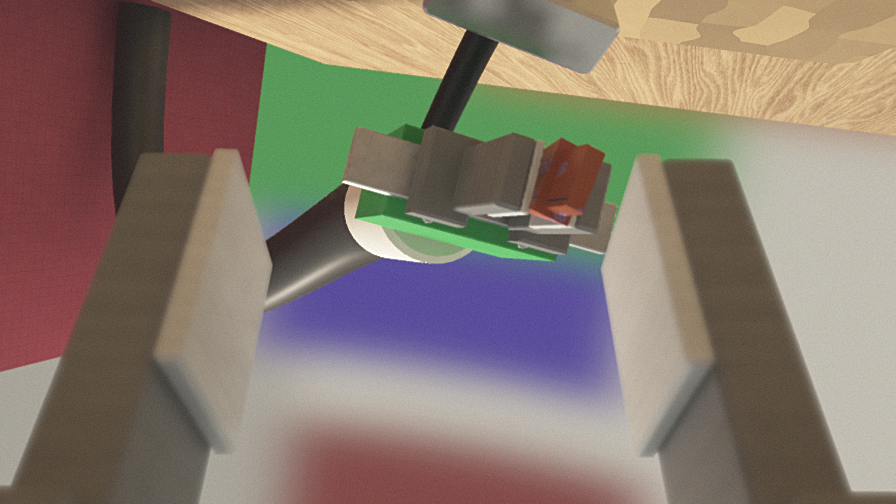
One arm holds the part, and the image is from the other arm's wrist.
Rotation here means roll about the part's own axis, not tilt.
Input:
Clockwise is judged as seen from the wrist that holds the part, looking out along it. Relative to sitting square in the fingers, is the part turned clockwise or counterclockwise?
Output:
counterclockwise
